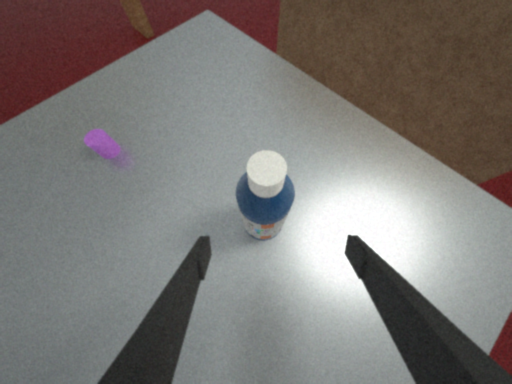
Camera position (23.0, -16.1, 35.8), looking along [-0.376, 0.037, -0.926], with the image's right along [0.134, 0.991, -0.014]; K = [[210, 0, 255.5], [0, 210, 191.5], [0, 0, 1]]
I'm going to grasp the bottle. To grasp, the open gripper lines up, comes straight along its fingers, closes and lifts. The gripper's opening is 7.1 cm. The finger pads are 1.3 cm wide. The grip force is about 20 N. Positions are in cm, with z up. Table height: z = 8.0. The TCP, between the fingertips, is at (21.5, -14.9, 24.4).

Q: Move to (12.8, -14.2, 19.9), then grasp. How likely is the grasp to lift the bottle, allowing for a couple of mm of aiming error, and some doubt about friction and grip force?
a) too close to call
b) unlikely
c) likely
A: c

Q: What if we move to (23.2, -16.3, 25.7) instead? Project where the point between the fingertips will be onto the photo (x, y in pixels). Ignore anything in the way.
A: (256, 281)

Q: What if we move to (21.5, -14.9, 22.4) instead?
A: (275, 249)
